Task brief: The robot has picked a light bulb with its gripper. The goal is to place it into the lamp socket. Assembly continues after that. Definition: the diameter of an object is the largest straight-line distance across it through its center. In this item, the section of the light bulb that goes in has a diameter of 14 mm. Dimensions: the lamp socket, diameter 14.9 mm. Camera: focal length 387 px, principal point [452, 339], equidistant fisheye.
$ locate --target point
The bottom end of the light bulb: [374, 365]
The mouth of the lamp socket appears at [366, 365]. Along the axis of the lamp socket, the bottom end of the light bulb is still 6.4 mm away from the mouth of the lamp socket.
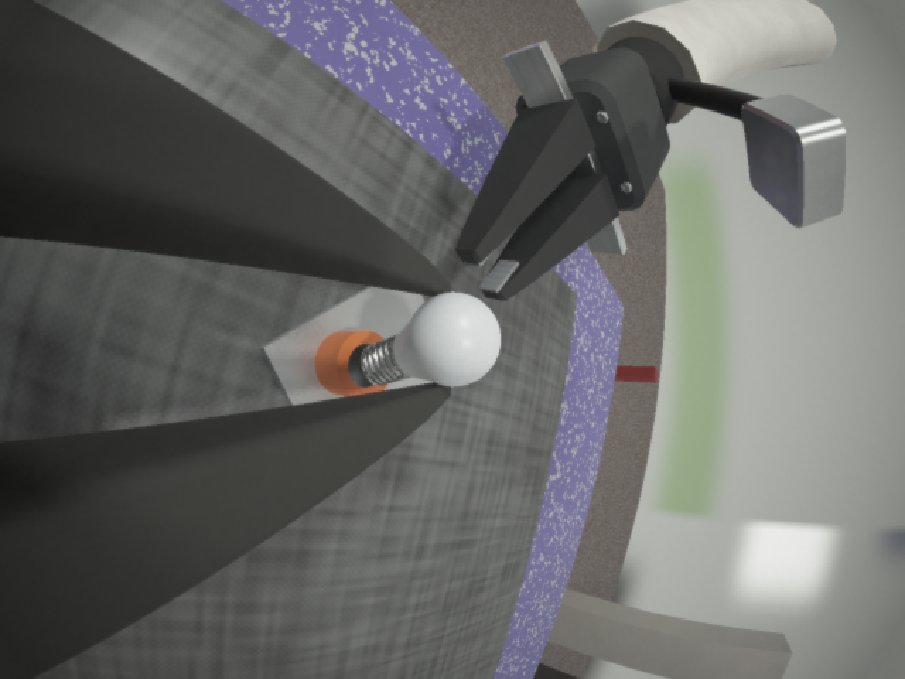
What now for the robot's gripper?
Swing the light bulb's rear end 18° toward the bottom of the picture and 11° nearer to the camera, pivoting on its leading end. Move the light bulb 1 mm further from the camera. Then guide it straight in.
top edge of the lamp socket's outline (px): [368, 343]
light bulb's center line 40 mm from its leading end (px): [484, 329]
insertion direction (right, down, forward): [-0.74, 0.00, 0.67]
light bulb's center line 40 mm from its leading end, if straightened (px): [472, 373]
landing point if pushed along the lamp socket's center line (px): [363, 364]
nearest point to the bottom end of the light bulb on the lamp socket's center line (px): [377, 366]
